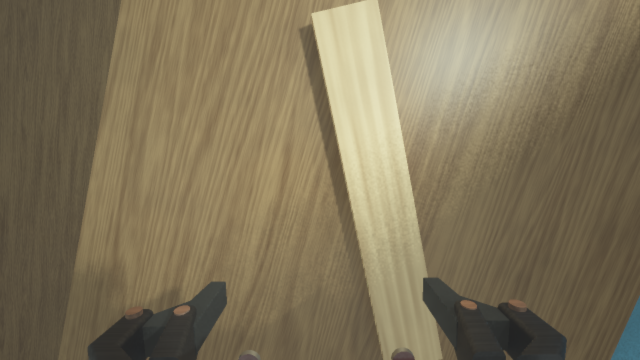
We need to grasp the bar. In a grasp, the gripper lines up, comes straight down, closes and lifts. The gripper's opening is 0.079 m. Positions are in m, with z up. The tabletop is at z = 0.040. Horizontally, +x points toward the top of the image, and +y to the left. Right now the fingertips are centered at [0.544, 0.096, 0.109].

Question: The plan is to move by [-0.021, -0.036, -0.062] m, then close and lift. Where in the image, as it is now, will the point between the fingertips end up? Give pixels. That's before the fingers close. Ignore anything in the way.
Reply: [380, 270]

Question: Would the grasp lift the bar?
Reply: Yes

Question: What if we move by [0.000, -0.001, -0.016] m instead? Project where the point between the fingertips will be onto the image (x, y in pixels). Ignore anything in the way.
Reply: [326, 272]

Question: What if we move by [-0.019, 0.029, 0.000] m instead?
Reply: [254, 334]
